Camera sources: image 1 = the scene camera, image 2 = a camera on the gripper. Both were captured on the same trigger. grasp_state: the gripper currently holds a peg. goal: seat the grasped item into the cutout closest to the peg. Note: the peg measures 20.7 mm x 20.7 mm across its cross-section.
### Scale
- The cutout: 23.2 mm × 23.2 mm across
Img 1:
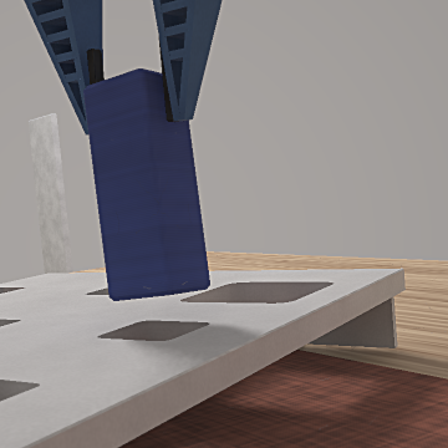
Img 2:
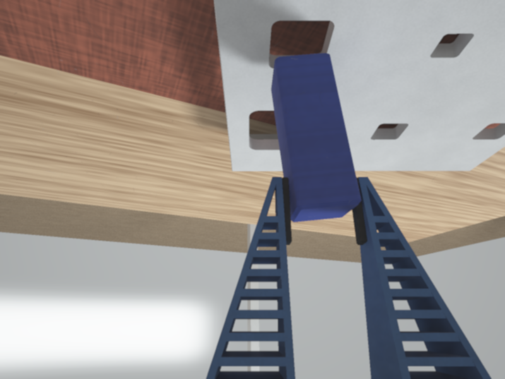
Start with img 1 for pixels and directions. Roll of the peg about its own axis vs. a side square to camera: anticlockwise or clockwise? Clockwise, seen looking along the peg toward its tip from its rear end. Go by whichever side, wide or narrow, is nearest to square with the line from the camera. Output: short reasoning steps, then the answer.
Across its tip, its midline runs from (133, 298) to (189, 292)
Square to the camera, that would run from (126, 299) to (194, 291)
So it's rolled about 35° clockwise
=> clockwise
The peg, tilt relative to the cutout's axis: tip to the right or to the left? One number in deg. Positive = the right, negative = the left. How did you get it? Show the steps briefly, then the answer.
Tip at (160, 295)
50 mm back along its center line: (137, 111)
If it were straight, that would be at (142, 107)
The difference has a component of 5.8 px to the left
At about 3.76 px/mm, that's 5.8 / 3.76 = 1.5 mm
Its rear end leans asin(1.5 / 50) = 2° that way, so its tip points to the right
=> 2
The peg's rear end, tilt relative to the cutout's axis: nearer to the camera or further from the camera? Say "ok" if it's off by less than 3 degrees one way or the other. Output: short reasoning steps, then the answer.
If it were straight, the peg would be seen about 82° from end-on
It's seen about 89° from end-on
Its rear end leans 89 - 82 = 7° further from the camera, so its tip points nearer to the camera
=> further
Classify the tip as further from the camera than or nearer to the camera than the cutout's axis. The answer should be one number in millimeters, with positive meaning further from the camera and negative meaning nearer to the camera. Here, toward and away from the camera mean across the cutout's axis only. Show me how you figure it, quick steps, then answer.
Img 1: tip at (160, 295), cutout at (154, 330)
Img 2: tip at (298, 71), cutout at (299, 46)
Let g be the gap along the axis, d the offset away from img 1's camera, and s the offset to the right in img 1
s ≈ 2.7 mm
In img 1 it looks 9.0 mm out along the axis: 0.98 g + 0.19 d = 9.0
In img 2 it looks 8.8 mm out along the axis: 0.69 g + 0.67 d + 0.28 s = 8.8
Solving: g = 8.6 mm, d = 3.2 mm
=> 3.2
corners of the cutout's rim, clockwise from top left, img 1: (92, 337), (143, 320), (214, 322), (166, 341)
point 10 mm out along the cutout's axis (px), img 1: (150, 292)
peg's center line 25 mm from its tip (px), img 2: (308, 127)
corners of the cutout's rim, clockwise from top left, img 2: (271, 20), (336, 20), (322, 68), (268, 68)
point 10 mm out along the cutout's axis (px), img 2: (300, 66)
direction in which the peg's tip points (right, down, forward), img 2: [-0.10, -0.95, 0.29]
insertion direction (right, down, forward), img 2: [0.00, -0.93, 0.38]
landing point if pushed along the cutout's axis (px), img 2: (296, 55)
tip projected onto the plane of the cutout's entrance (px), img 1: (163, 326)
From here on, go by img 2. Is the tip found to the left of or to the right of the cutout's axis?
left
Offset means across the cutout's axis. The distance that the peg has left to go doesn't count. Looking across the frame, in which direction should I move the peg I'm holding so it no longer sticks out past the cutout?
To the right.
